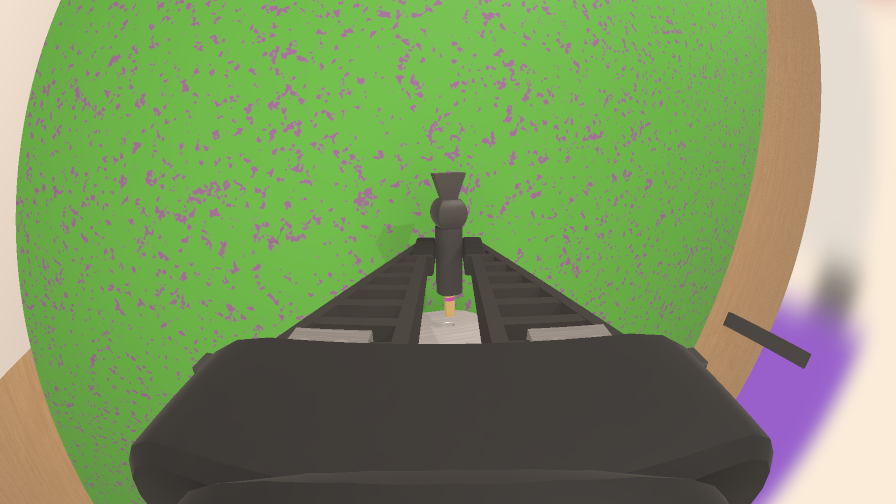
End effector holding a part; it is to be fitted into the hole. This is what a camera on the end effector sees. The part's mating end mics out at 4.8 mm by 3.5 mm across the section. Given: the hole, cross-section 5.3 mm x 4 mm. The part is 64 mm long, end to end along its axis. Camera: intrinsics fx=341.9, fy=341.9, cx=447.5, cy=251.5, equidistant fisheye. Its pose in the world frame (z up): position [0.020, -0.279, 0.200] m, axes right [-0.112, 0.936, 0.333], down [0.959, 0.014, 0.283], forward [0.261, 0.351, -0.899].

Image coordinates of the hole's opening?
(449, 324)

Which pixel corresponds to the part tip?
(449, 315)

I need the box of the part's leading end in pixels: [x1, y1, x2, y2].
[444, 313, 454, 317]

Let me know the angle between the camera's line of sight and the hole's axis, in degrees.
61 degrees

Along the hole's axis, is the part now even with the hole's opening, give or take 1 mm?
No

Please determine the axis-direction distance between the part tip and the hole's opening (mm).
7.5 mm

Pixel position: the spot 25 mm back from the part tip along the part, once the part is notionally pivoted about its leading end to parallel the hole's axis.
(451, 263)

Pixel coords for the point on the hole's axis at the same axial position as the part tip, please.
(449, 310)

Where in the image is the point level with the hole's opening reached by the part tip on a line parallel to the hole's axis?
(449, 329)

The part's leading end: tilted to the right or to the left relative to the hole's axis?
Right

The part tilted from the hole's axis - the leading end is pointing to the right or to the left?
Right

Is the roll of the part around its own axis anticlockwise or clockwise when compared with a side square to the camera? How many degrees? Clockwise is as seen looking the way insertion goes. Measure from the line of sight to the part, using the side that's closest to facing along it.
Can't tell exactly from this view: somewhere between 13 degrees clockwise and 32 degrees anticlockwise. A closer look or another angle would help.

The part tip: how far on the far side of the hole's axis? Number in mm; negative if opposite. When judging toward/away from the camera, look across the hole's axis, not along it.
-4.9

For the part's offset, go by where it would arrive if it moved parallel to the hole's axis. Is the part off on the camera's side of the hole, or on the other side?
the camera's side

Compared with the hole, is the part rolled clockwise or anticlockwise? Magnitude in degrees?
Can't tell exactly from this view: somewhere between 9 degrees clockwise and 36 degrees anticlockwise. A closer look or another angle would help.

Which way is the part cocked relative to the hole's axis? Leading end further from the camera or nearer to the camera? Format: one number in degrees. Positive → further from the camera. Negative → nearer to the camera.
1

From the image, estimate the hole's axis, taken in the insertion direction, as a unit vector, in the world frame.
[1.00, 0.08, 0.00]

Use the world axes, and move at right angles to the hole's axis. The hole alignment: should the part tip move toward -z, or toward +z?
-z

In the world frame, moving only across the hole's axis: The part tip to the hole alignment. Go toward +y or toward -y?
+y

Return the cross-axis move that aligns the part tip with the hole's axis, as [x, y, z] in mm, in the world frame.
[-0.1, 1.6, -4.7]

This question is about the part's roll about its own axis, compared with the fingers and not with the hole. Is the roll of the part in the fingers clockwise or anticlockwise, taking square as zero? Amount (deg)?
Can't tell exactly from this view: probably between 9 degrees anticlockwise and 54 degrees anticlockwise. A closer look or another angle would help.
